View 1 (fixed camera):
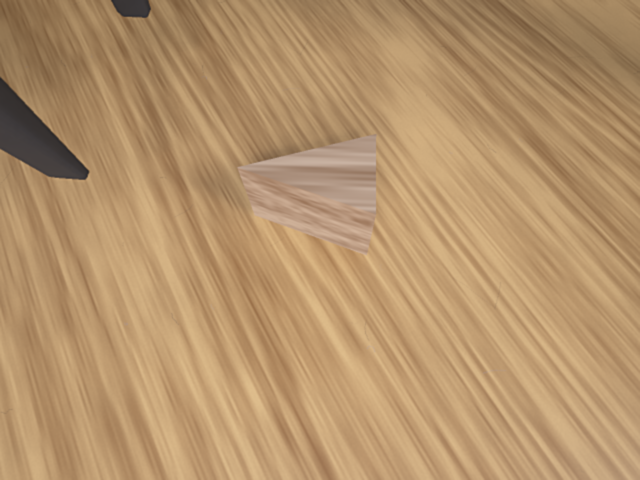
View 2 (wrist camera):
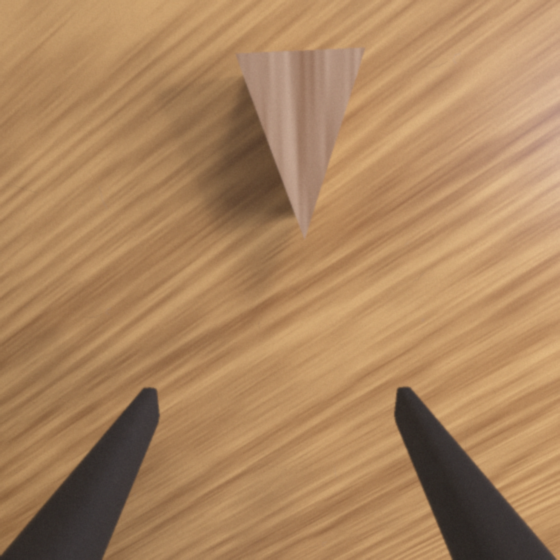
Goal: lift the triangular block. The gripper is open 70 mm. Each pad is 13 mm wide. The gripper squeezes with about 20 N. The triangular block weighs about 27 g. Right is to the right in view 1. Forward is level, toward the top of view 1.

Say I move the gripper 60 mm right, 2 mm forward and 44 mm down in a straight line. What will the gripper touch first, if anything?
Nothing
